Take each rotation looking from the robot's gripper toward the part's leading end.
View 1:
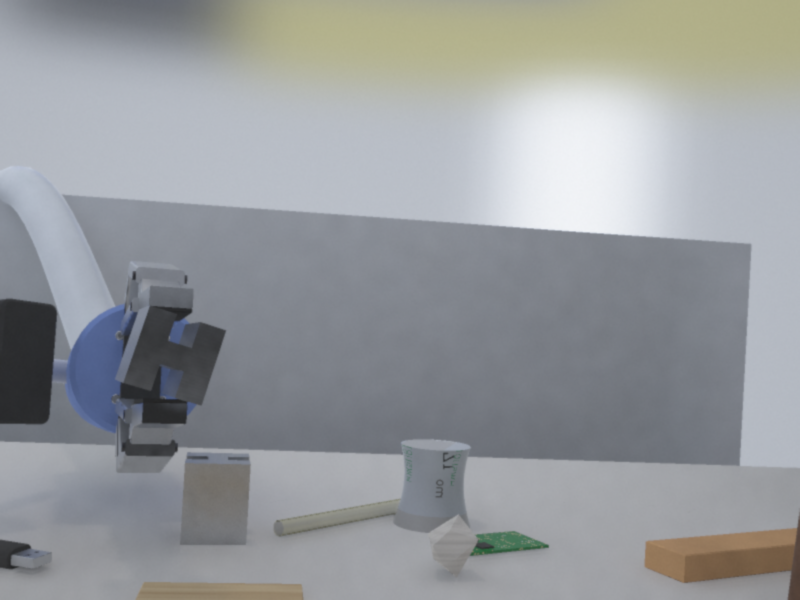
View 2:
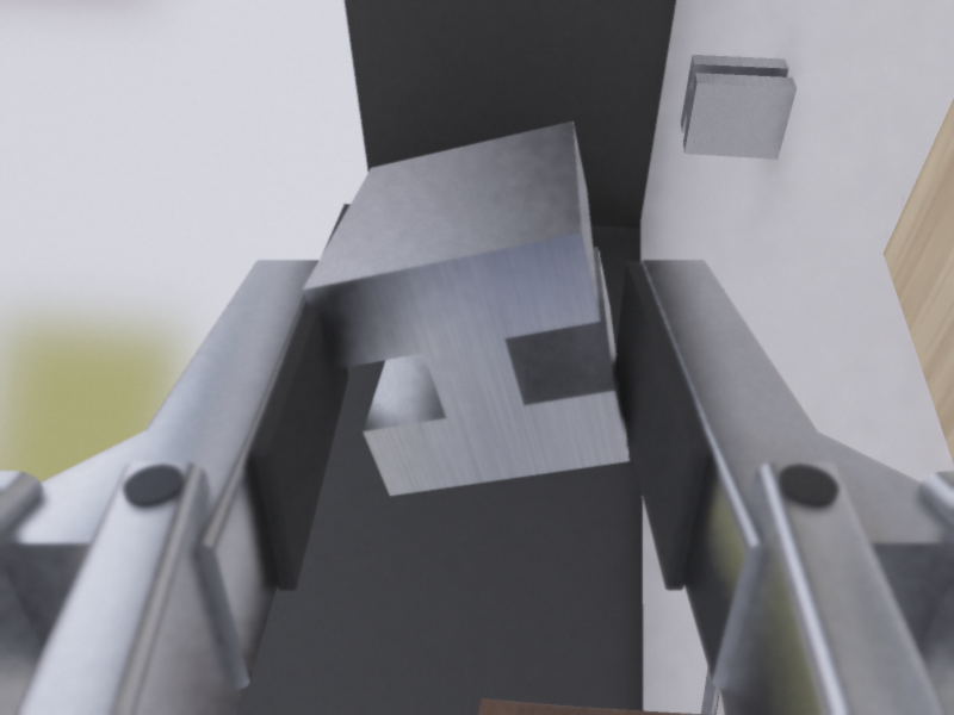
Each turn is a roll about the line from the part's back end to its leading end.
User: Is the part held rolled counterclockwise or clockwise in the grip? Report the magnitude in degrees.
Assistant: Counterclockwise, 15°
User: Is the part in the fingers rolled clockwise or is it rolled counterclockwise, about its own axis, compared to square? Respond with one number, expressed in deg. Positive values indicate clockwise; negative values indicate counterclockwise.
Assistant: -15
